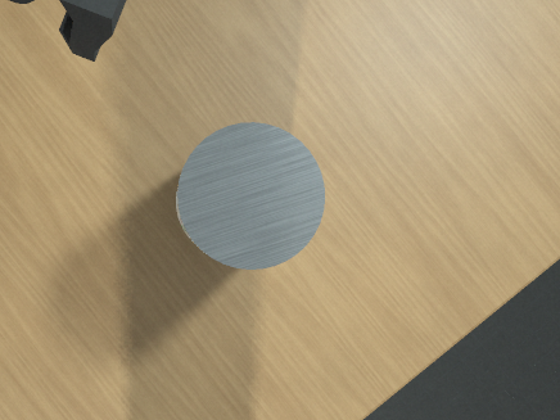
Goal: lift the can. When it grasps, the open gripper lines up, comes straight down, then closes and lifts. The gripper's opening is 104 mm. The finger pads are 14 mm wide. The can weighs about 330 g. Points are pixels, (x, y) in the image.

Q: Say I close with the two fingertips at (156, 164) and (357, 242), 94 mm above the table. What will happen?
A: It's held firmly, and lifts cleanly.
